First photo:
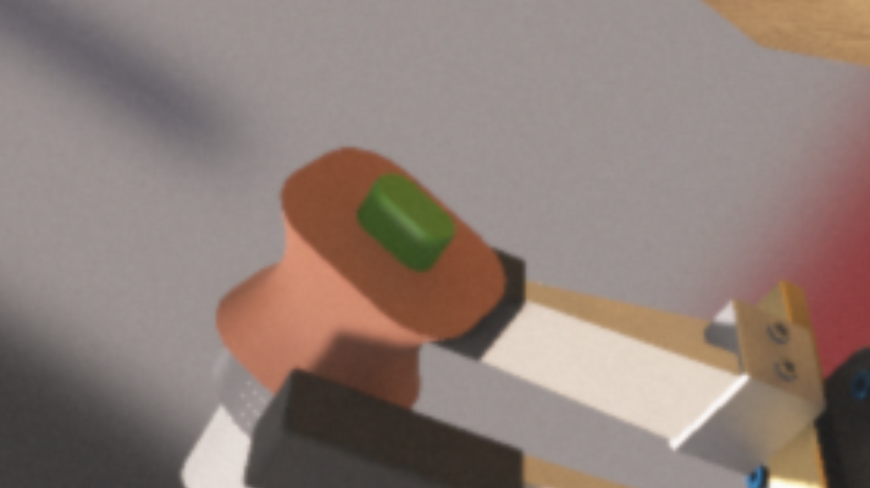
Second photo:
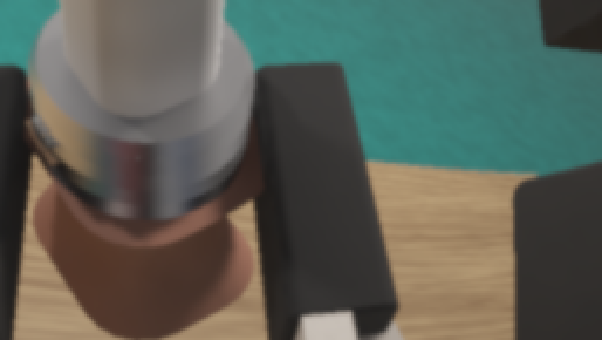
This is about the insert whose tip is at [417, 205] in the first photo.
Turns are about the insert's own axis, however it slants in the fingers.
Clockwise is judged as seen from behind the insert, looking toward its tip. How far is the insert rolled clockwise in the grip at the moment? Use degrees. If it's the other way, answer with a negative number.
-31
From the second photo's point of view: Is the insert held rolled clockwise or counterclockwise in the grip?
Counterclockwise
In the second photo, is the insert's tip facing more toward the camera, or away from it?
Away
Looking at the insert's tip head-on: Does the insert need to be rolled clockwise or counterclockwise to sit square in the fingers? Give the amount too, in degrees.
31° counterclockwise
